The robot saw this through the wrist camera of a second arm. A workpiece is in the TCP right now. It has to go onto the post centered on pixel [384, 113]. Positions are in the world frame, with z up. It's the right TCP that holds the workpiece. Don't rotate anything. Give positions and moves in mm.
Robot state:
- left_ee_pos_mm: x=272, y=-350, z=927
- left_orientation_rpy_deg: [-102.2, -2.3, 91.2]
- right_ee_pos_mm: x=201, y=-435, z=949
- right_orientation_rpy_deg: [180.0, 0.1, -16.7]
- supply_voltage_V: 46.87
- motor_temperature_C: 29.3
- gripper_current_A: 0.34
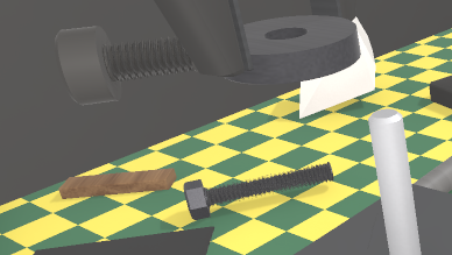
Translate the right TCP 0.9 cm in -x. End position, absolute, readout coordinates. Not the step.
x=192, y=-435, z=949
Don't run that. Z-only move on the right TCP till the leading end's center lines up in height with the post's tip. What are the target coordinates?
x=201, y=-435, z=938
